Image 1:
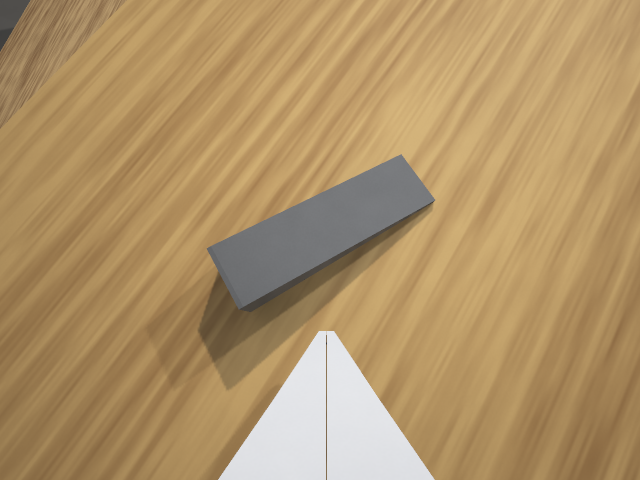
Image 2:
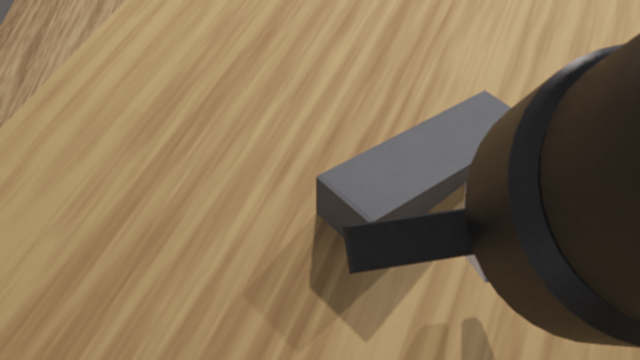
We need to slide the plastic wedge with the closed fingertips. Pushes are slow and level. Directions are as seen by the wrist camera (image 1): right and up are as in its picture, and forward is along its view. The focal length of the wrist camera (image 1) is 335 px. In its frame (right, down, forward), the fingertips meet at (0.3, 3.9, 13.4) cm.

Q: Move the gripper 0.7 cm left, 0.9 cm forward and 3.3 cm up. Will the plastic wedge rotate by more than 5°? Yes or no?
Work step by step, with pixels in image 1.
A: The push goes from (326, 337) to (310, 254).
In image 1, it goes mostly up.
The center of mass is at (305, 239).
The push's line passes through the center of mass.
Pushing up, through the center of mass, slides it with almost no turn.
Answer: No
